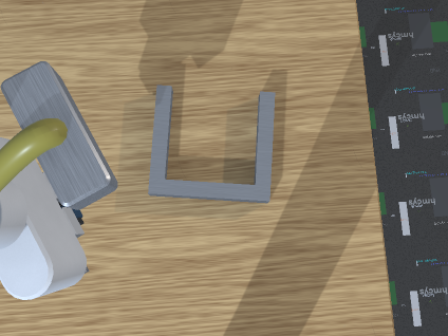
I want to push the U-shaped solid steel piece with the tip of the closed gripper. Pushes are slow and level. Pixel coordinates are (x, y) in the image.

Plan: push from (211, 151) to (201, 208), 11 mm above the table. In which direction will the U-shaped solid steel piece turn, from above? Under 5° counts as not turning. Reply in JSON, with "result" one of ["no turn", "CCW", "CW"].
{"result": "no turn"}
